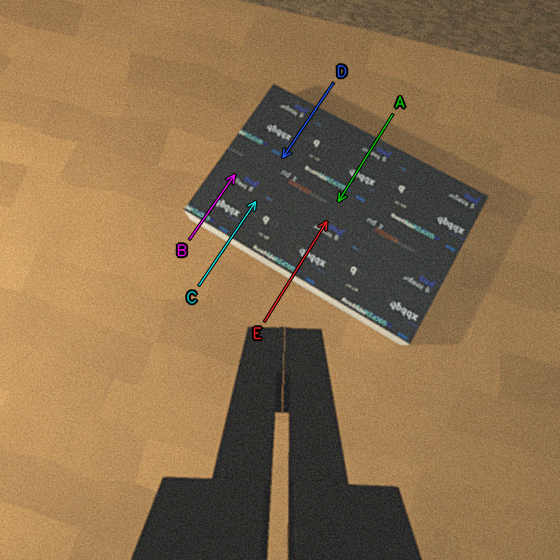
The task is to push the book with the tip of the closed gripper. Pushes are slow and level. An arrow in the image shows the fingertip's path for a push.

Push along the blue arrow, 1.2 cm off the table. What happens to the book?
It slides, and turns counterclockwise by about 25° (seen from above).
